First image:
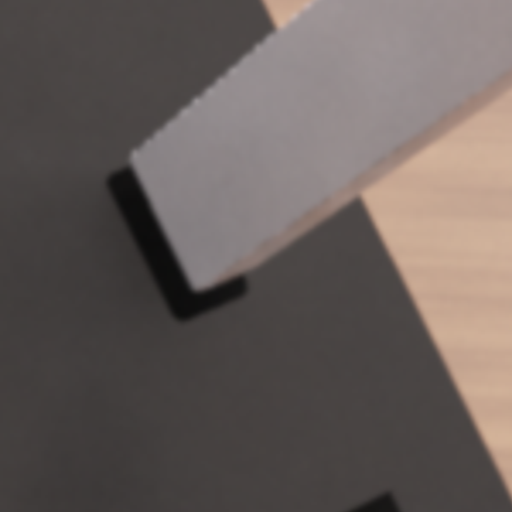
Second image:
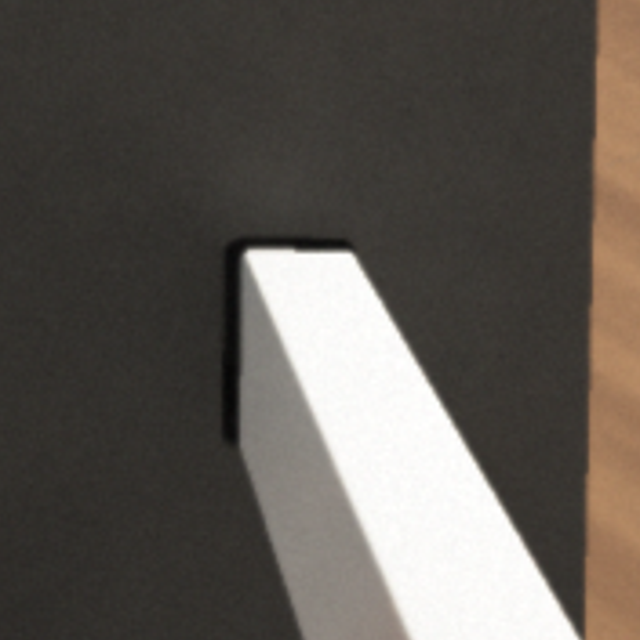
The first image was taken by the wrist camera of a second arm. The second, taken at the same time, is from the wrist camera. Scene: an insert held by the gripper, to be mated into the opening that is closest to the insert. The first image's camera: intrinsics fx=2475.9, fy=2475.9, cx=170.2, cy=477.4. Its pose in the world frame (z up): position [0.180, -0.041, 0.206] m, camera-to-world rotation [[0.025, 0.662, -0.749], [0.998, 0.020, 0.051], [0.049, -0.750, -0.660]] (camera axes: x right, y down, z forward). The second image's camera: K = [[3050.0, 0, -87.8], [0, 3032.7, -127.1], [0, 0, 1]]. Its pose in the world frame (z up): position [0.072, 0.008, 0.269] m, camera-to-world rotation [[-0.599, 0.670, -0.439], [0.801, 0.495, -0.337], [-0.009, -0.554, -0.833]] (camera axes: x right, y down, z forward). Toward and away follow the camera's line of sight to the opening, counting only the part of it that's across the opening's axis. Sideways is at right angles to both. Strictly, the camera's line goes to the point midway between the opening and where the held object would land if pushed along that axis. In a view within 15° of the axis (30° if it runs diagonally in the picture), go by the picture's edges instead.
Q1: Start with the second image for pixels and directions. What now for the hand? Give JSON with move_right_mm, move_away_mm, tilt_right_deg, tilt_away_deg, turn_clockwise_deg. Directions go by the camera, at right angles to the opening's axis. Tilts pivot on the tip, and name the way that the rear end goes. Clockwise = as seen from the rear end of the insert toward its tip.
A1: {"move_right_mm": -0.3, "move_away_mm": 0.8, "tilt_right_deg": 0, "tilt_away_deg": 0, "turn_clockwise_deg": 0}
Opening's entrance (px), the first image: (177, 235)
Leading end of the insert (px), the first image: (190, 214)
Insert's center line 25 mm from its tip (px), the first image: (310, 121)
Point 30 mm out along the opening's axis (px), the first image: (322, 124)
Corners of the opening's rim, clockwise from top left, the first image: (101, 176), (179, 145), (252, 292), (176, 326)
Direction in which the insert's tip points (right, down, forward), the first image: [-0.42, 0.24, 0.88]
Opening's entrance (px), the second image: (288, 347)
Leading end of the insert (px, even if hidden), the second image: (294, 348)
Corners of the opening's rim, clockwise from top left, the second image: (223, 237), (356, 237), (353, 457), (221, 456)
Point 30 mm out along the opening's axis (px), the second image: (341, 463)
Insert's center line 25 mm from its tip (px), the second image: (337, 446)
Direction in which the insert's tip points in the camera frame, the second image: [0.01, -0.09, 1.00]
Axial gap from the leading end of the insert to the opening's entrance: 4 mm
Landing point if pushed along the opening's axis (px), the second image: (288, 336)
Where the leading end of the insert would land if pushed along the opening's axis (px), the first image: (173, 227)

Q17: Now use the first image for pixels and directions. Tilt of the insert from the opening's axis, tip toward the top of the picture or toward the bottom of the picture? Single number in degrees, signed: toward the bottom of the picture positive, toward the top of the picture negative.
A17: 0
